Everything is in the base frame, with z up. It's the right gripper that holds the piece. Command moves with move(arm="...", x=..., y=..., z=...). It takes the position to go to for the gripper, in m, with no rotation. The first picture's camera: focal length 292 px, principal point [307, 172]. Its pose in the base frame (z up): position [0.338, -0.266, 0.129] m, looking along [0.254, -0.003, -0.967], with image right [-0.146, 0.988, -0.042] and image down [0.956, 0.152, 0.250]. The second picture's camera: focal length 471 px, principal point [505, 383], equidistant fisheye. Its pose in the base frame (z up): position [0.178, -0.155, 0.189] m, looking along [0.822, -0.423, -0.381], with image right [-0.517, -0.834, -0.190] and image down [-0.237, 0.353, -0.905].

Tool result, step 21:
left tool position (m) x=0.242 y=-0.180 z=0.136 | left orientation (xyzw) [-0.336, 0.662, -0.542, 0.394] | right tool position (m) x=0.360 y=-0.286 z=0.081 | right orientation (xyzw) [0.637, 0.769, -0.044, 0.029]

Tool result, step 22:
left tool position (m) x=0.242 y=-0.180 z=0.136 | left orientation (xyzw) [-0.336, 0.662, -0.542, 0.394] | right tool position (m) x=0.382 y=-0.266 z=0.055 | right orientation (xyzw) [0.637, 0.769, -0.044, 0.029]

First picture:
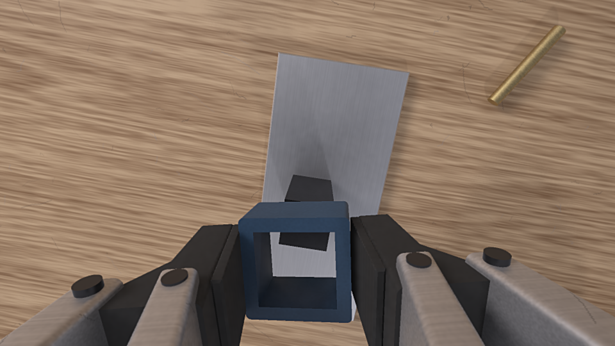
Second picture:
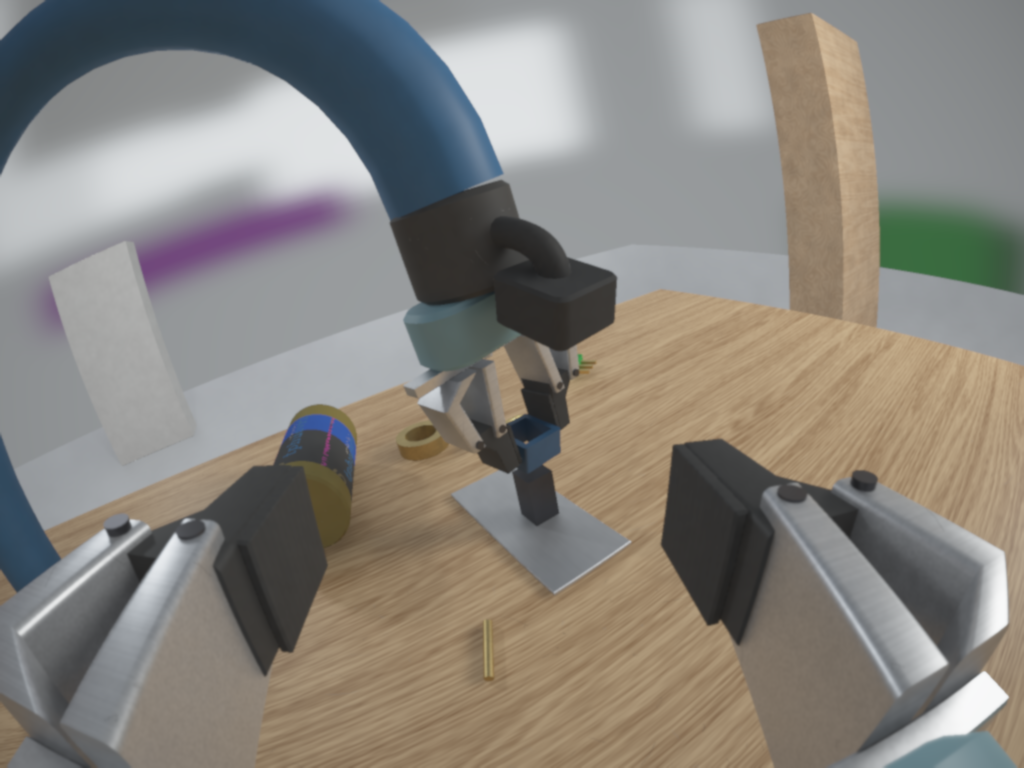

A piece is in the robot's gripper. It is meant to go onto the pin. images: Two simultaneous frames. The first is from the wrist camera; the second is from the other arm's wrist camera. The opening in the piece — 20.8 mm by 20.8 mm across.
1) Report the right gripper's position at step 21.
x=0.360 y=-0.286 z=0.081
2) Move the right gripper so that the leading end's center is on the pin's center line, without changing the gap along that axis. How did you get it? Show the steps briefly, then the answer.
Now at x=0.382 y=-0.266 z=0.055
Move by x=-0.002 y=0.000 z=0.000
x: 0.382 - 0.002 = 0.380
y: -0.266 + 0.000 = -0.266
z: 0.055 + 0.000 = 0.055
Answer: move(arm="right", x=0.380, y=-0.266, z=0.055)
